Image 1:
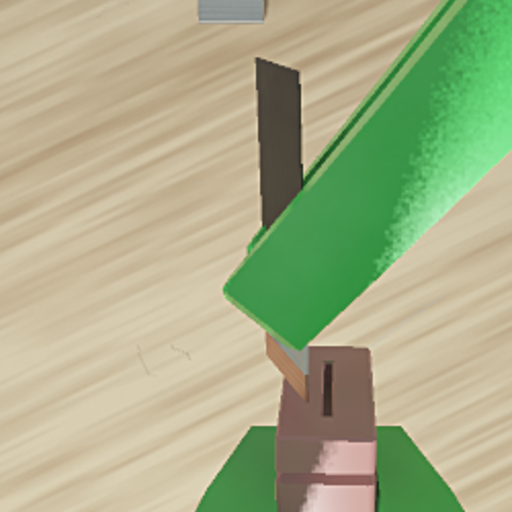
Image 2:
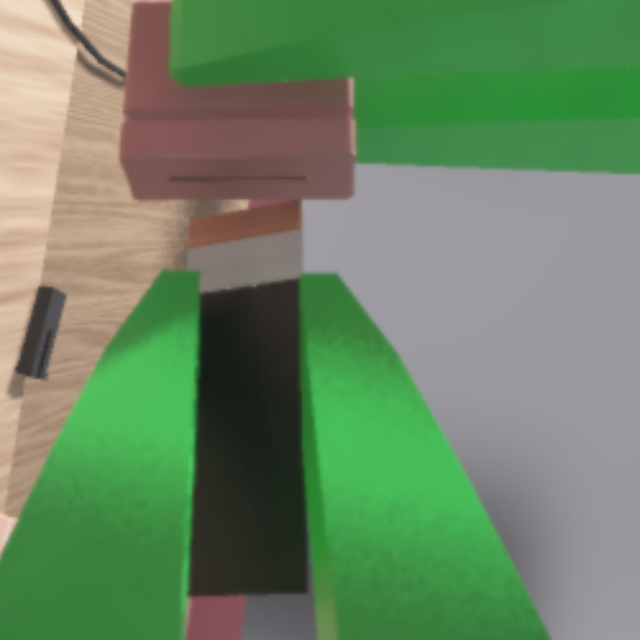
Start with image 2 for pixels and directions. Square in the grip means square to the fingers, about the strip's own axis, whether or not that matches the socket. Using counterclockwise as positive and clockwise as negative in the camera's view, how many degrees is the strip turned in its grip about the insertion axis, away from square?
+29°
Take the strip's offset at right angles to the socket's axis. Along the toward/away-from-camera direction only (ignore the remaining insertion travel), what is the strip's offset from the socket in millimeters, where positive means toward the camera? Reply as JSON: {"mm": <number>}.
{"mm": -6}
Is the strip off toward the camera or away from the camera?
away from the camera
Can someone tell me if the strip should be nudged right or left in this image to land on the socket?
It should be nudged left.
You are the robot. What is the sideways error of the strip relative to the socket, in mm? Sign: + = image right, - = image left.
+1 mm
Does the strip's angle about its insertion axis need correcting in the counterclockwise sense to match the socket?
No.
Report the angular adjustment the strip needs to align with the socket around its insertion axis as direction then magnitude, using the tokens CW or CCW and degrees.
CW 24
